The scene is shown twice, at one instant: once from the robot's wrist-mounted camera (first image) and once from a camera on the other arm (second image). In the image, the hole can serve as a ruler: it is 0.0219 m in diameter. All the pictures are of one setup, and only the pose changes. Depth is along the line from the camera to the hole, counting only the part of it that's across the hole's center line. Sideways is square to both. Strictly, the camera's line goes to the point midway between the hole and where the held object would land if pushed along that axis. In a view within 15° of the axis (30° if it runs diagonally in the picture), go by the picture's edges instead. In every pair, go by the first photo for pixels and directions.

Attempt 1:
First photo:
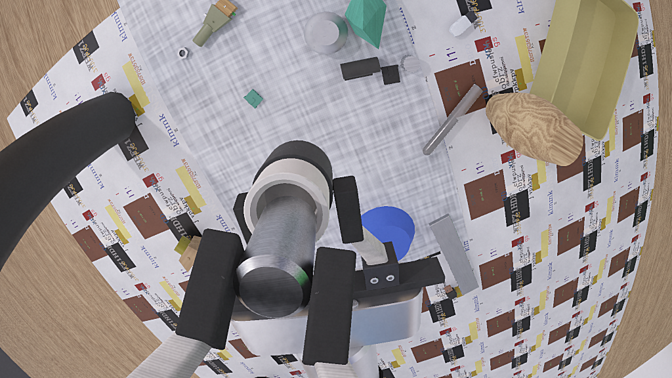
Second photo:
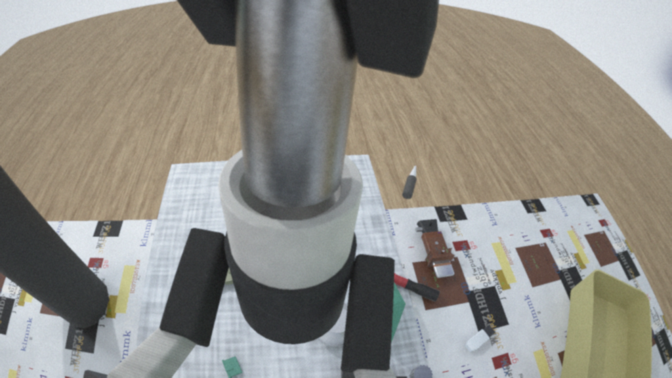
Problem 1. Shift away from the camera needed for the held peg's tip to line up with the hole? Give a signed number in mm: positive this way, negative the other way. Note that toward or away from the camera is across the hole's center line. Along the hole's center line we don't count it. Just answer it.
-1

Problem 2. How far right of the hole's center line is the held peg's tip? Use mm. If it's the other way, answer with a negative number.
2

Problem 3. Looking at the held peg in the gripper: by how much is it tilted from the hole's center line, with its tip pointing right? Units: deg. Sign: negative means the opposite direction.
0.0

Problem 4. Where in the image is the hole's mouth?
[285, 214]

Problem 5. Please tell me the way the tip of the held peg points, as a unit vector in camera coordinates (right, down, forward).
[-0.02, -0.33, 0.94]

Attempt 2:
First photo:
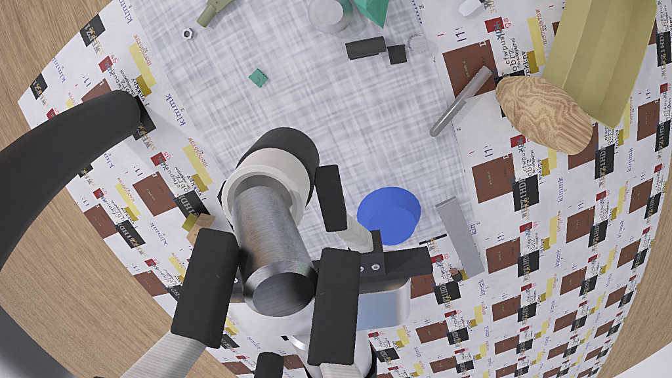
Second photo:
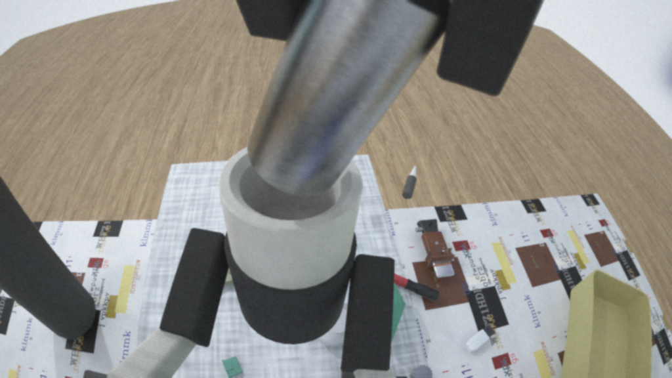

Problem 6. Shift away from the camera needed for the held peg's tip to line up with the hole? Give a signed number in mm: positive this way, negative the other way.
0

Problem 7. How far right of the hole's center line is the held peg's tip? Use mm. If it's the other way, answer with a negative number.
0

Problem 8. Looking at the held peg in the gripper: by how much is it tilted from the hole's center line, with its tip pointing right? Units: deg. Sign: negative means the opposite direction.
-20.6

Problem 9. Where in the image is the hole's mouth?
[261, 205]

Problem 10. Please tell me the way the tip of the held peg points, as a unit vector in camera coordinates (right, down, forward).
[-0.33, -0.45, 0.83]

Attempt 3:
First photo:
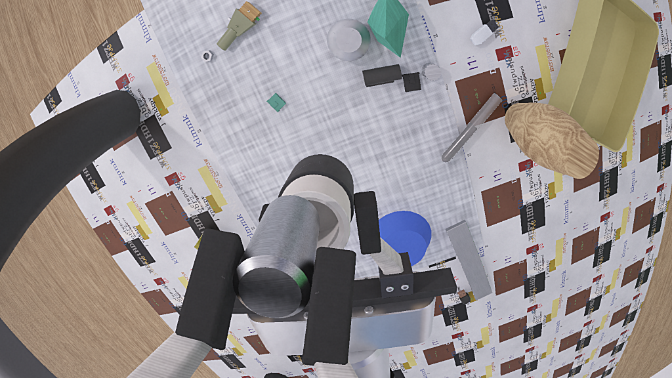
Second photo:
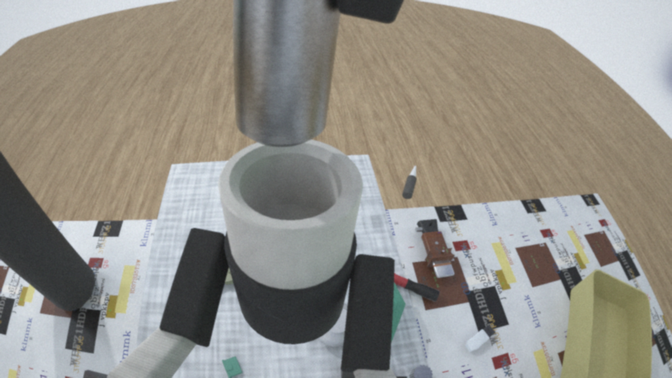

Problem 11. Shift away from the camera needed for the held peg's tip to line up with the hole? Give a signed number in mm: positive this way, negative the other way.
5

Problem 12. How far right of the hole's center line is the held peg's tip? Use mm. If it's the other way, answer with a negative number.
-7

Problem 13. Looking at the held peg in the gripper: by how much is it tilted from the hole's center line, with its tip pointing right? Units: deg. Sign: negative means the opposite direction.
-1.7

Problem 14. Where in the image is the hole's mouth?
[309, 229]

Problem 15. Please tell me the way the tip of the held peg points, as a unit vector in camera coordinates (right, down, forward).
[0.01, -0.34, 0.94]

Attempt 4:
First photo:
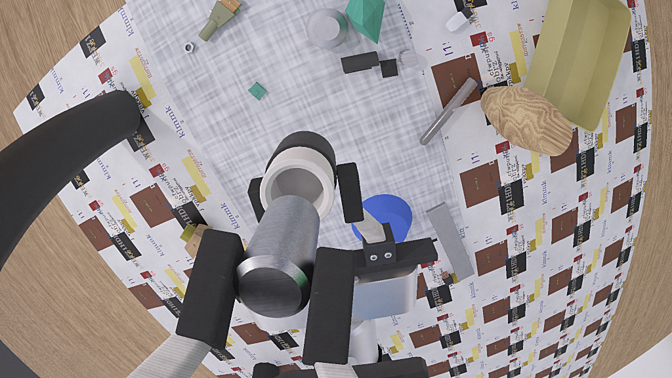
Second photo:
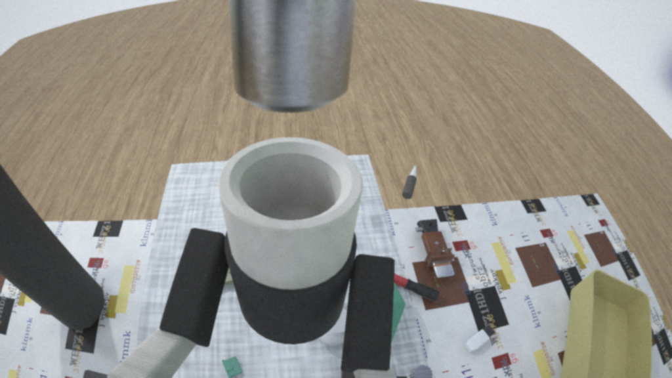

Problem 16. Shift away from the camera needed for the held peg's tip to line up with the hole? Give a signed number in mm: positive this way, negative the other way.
-1

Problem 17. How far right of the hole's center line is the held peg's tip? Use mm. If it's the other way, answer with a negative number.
0

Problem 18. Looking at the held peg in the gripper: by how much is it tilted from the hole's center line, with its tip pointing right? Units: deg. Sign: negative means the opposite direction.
2.3

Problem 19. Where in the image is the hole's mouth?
[296, 195]

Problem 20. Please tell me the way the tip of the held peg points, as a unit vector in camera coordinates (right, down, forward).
[0.01, -0.34, 0.94]

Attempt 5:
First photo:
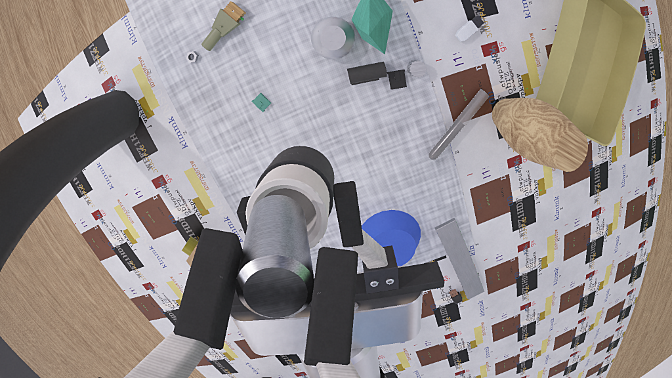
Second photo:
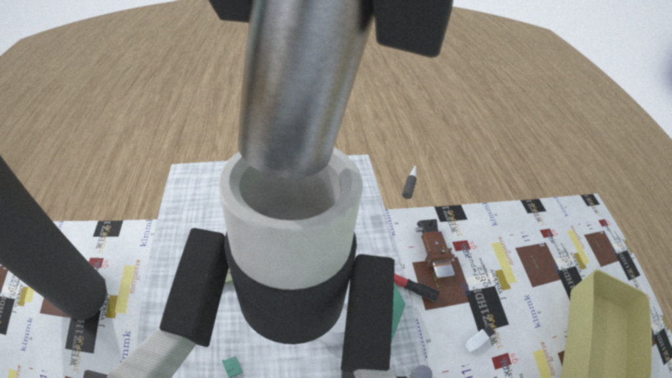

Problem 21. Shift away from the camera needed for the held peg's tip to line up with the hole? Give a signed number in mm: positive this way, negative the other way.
1

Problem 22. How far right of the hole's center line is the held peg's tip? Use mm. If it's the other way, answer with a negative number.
-3

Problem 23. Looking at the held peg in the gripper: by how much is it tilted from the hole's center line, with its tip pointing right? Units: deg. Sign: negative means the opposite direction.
-8.7

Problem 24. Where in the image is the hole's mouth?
[286, 218]

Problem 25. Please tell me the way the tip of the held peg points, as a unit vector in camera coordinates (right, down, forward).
[-0.14, -0.34, 0.93]
